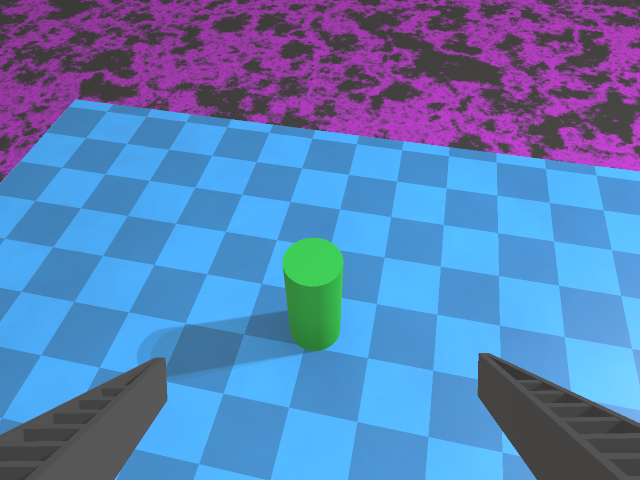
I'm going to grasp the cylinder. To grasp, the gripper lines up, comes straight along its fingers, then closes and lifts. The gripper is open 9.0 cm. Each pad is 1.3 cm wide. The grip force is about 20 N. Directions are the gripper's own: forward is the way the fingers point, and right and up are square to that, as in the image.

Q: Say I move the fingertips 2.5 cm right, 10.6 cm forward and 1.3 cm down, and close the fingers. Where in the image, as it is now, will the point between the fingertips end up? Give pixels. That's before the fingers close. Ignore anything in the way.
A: [370, 321]

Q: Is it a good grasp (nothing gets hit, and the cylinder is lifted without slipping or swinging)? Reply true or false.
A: false

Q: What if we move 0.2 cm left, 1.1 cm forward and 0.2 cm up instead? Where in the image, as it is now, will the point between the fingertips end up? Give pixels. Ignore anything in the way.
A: [315, 356]

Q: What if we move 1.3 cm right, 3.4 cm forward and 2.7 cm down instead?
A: [357, 413]

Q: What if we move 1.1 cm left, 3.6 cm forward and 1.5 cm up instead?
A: [290, 297]

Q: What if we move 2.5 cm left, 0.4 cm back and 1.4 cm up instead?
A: [232, 335]

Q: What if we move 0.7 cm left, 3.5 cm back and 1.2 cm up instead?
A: [289, 386]

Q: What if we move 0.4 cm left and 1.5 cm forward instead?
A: [310, 359]

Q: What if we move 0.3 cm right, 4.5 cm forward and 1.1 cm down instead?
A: [330, 359]

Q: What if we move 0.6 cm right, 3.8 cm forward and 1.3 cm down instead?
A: [338, 371]
